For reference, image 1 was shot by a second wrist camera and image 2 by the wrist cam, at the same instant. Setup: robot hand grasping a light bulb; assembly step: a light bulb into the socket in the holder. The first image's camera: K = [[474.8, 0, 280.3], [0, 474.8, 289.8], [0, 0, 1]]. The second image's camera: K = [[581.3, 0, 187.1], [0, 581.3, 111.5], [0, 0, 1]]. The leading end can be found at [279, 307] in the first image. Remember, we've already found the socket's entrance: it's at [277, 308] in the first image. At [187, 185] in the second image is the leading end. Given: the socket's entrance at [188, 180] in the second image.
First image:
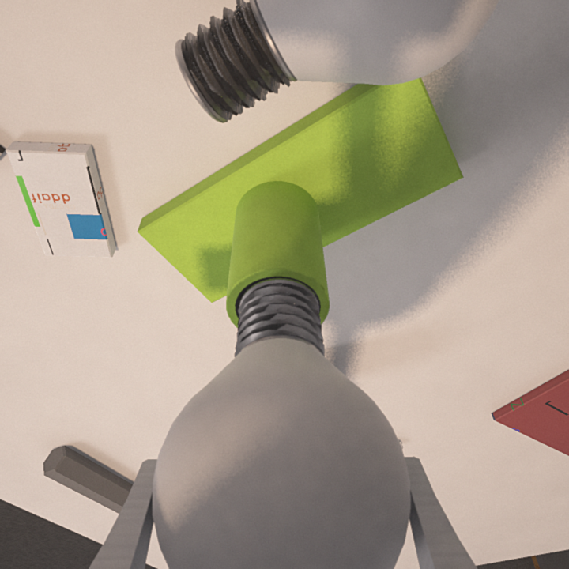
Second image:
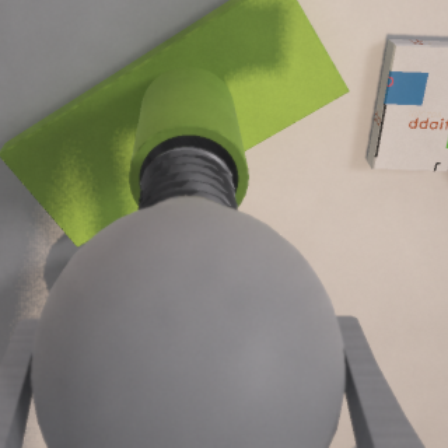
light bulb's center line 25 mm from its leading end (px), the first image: [279, 368]
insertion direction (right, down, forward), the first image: [-0.01, -0.68, 0.73]
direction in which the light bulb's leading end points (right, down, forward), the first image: [-0.01, -0.65, 0.76]
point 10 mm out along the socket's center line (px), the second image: [189, 198]
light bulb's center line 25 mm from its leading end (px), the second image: [187, 241]
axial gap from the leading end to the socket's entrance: 0.7 mm
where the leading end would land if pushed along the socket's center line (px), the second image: [187, 183]
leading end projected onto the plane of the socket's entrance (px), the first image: [279, 306]
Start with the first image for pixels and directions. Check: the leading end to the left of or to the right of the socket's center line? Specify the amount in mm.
0.4 mm right
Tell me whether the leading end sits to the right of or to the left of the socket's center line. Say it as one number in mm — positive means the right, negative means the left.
0.4
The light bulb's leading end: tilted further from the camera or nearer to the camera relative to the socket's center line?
further
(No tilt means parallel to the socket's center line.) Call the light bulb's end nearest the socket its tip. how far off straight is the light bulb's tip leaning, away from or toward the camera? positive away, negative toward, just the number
+3°
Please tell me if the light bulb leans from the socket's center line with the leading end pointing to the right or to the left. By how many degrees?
0°
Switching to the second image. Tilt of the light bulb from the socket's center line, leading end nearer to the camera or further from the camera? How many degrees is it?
3° nearer
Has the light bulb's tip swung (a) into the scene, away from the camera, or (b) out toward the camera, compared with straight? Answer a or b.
b
